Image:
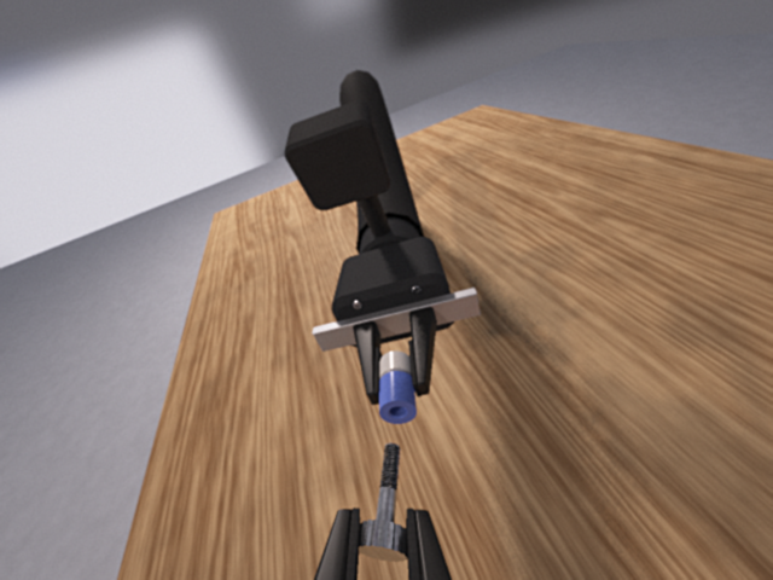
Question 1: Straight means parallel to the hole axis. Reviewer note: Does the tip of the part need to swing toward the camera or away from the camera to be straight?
The tip needs to swing 5° away from the camera.

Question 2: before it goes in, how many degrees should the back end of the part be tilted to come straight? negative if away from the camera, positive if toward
+5°

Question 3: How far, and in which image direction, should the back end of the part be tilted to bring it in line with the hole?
8° to the right

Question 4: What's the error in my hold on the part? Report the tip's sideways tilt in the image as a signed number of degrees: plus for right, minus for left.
8°

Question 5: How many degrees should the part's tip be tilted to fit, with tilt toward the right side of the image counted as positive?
-8°

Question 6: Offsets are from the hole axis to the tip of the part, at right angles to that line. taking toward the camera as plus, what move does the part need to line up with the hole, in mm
-18.2 mm

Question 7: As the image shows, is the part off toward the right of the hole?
No
